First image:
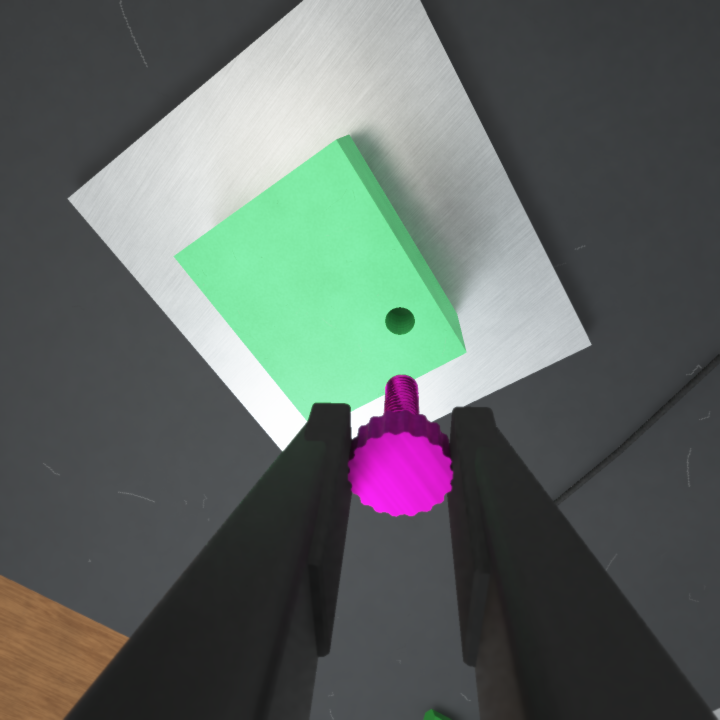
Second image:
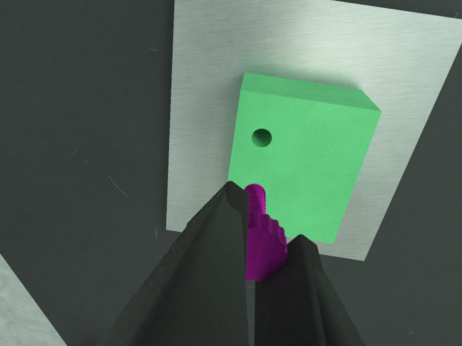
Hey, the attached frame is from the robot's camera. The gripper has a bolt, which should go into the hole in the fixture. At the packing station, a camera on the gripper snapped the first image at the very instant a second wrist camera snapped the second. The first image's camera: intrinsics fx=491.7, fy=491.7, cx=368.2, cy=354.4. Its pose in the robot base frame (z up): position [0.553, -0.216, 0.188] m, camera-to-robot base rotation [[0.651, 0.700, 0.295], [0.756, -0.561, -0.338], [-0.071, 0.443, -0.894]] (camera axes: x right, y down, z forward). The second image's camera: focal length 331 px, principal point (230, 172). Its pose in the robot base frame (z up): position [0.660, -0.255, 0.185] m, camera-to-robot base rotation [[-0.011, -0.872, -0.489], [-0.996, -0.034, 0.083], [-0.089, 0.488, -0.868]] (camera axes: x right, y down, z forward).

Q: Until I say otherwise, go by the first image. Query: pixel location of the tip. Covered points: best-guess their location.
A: (401, 388)

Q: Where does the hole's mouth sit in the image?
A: (399, 321)

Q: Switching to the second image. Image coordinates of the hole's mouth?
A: (261, 138)

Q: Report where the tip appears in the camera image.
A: (254, 192)

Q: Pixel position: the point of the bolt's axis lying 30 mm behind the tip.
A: (251, 252)

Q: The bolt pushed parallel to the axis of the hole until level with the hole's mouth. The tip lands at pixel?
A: (257, 139)

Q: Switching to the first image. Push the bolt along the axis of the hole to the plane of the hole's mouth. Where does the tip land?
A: (403, 315)

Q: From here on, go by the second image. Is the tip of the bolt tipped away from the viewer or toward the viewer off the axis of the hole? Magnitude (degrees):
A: 0°

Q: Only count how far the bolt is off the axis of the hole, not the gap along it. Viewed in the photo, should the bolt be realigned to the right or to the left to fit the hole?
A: Right

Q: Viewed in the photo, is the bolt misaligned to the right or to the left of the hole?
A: Left

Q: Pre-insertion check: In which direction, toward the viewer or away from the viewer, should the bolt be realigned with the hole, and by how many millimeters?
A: Toward the viewer, 0.8 mm
